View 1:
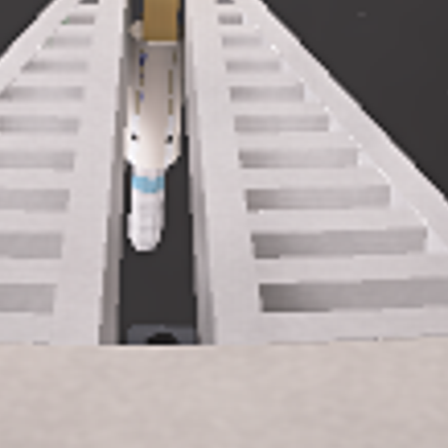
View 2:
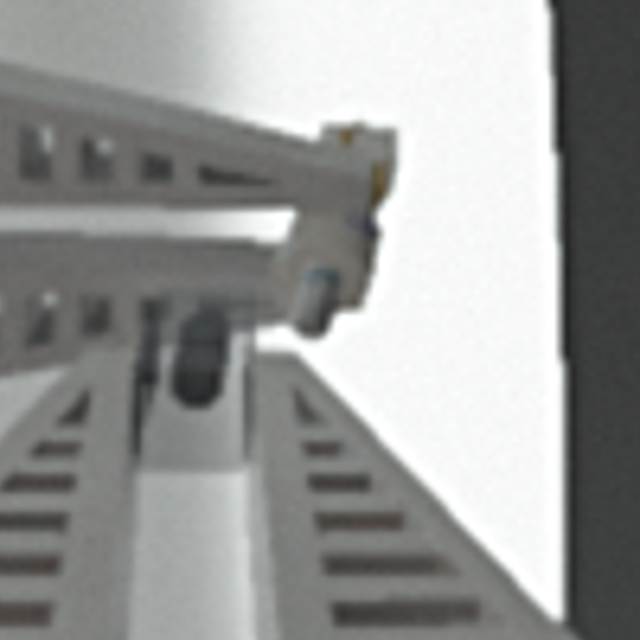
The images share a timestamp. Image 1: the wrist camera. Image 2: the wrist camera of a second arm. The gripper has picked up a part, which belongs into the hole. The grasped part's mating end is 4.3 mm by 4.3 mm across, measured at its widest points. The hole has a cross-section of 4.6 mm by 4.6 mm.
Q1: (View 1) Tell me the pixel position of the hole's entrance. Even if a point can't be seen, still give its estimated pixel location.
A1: [162, 343]
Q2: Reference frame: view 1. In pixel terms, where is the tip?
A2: [144, 246]
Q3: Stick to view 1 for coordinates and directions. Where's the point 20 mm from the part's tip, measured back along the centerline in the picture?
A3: [152, 114]
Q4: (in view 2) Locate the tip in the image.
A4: [308, 329]
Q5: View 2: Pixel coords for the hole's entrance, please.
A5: [206, 333]
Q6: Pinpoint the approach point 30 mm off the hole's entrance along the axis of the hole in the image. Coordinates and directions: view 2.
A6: [224, 248]
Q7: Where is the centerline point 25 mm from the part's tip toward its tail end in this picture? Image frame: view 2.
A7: [331, 248]
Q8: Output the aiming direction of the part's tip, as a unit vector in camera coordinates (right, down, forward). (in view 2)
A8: [-0.16, 0.36, -0.92]
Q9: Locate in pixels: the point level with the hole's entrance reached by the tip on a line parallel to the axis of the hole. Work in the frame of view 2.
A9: [307, 362]
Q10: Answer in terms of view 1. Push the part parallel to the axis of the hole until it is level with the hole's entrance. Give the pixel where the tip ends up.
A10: [144, 303]
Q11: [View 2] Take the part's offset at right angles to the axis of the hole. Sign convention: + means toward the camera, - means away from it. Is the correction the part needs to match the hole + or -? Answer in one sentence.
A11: The correction is +.
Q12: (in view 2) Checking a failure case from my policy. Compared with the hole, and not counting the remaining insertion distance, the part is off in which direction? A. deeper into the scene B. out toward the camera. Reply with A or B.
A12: A
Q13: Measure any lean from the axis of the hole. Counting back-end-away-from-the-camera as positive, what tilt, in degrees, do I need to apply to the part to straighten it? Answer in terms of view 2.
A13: 4 degrees
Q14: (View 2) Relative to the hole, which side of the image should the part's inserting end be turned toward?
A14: Right
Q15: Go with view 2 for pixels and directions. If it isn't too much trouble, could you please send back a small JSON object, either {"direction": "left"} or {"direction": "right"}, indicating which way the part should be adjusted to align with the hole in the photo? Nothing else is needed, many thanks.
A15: {"direction": "left"}
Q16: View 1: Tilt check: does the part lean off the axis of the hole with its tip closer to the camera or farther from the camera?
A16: Closer
